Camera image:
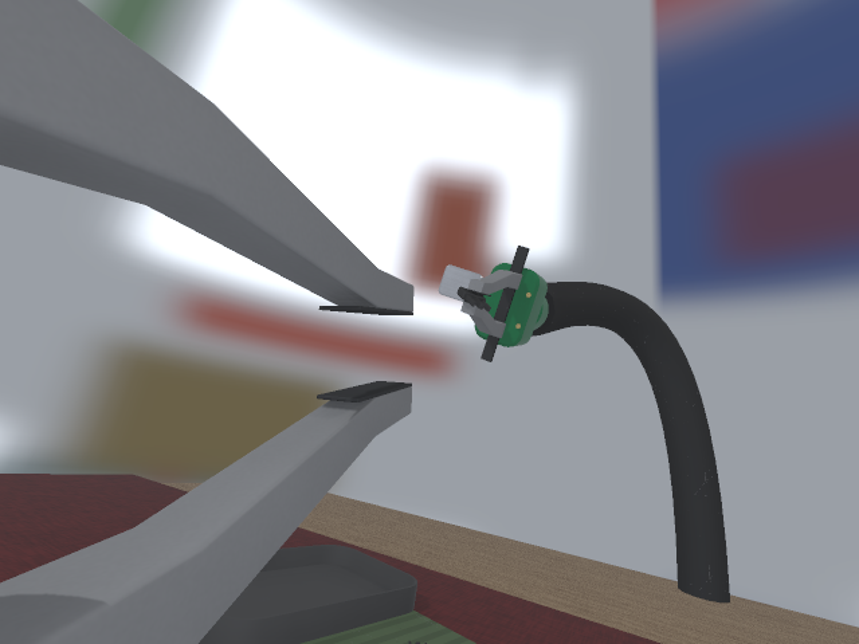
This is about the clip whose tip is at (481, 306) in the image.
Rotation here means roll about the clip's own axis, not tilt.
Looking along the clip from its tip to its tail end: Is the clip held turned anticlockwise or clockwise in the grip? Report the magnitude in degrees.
Clockwise, 2.5°
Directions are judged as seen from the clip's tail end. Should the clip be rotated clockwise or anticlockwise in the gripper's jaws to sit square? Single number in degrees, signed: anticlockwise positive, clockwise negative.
-2.5
